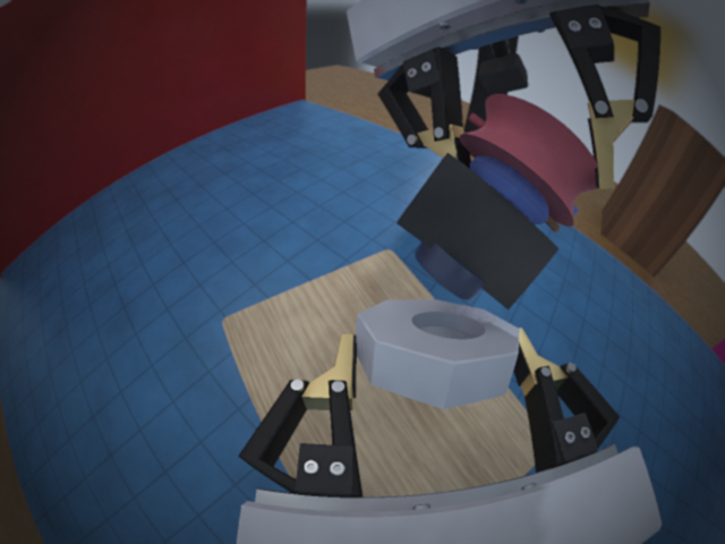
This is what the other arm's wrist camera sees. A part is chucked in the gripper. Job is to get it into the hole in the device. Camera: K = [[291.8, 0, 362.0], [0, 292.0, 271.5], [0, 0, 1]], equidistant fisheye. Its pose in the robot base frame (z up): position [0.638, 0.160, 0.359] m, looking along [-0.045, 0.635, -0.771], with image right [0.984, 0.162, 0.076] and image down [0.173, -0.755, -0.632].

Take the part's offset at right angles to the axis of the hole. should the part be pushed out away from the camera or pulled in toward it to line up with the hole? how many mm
pulled in toward the camera, 3 mm
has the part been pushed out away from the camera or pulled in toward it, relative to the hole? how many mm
pushed out away from the camera, 3 mm
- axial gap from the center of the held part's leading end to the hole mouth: 20 mm
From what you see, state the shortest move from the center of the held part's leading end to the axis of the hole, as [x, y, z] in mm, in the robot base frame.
[4.7, -3.1, 3.0]
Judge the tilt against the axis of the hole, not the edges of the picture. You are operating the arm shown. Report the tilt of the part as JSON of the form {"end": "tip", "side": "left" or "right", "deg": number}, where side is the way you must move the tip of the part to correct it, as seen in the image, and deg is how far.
{"end": "tip", "side": "right", "deg": 32}
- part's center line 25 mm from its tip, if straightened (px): (449, 216)
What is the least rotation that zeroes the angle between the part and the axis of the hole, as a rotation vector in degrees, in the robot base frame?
[-10, -24, 18]
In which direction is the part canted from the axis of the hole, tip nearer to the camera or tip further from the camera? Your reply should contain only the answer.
further
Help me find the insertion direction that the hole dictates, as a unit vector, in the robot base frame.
[0.09, -0.63, -0.77]
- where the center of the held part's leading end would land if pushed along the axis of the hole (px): (436, 319)
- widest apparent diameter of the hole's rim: 74 px
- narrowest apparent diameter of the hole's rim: 25 px
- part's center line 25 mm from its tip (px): (480, 229)
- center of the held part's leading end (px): (442, 275)
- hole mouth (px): (448, 324)
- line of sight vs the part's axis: 78°
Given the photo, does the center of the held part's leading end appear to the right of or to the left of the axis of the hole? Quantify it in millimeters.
6 mm left
